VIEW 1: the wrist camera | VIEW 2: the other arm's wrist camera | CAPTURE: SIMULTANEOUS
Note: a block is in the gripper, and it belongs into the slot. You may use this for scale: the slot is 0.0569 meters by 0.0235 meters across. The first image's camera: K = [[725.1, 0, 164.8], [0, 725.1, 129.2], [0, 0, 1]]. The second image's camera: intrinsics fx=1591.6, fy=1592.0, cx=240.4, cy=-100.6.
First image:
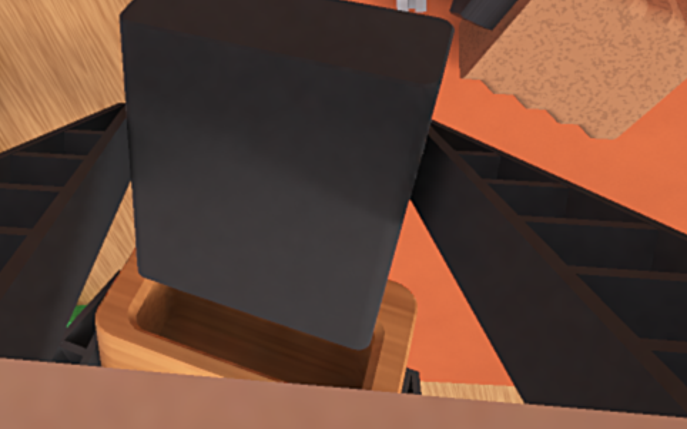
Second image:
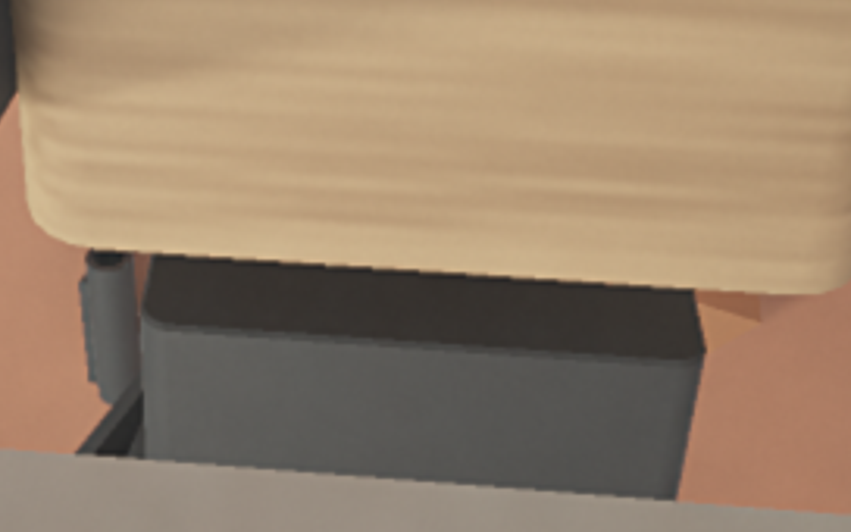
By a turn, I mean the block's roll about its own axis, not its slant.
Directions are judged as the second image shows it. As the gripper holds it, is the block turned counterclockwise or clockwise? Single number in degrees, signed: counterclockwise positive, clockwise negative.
17
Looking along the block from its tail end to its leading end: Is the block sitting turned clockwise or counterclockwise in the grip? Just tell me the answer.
clockwise
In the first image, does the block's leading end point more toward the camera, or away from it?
away
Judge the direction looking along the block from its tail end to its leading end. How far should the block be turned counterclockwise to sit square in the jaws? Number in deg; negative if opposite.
17
